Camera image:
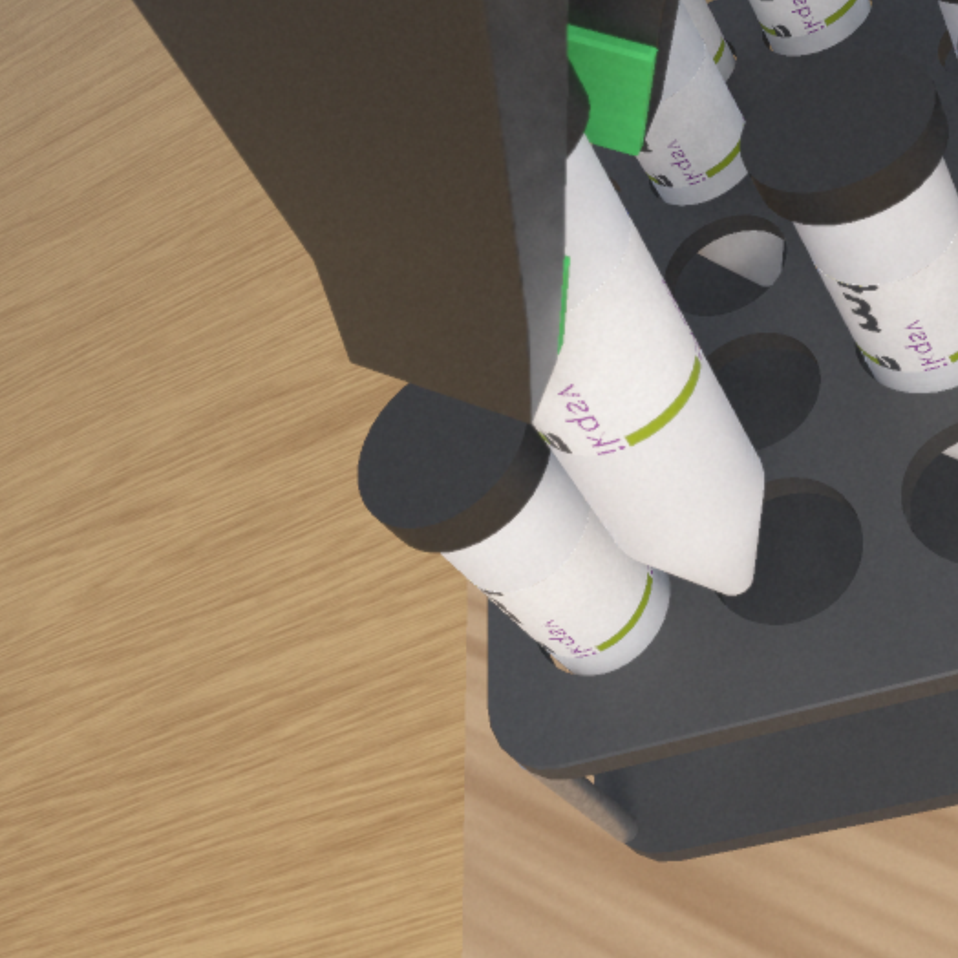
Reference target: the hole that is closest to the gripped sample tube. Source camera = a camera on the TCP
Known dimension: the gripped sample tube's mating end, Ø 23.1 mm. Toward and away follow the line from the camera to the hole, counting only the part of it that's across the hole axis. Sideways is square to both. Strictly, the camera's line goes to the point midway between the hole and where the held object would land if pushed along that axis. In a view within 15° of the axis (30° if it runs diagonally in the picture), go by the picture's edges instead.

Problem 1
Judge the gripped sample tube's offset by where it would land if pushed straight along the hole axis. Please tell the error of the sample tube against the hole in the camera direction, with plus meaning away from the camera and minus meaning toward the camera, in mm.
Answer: -4.9 mm
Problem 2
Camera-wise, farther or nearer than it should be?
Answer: Nearer
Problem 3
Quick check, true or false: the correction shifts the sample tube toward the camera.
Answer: False
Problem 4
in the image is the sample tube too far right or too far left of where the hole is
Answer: too far left
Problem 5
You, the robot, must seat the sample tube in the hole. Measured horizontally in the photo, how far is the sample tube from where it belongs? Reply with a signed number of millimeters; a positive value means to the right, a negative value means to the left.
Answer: -8.5 mm
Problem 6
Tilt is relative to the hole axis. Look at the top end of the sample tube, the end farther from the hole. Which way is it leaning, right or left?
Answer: Right
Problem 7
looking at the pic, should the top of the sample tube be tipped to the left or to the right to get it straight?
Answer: left
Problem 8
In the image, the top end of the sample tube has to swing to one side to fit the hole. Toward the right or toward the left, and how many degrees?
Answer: Toward the left, 5°
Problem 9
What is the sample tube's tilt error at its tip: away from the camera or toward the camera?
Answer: The tip is off by 4° toward the camera.
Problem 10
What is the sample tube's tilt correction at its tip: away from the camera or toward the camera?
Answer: The tip needs 4° away from the camera.
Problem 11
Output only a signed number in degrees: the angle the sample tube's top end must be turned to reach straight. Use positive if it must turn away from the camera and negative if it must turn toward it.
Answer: -4
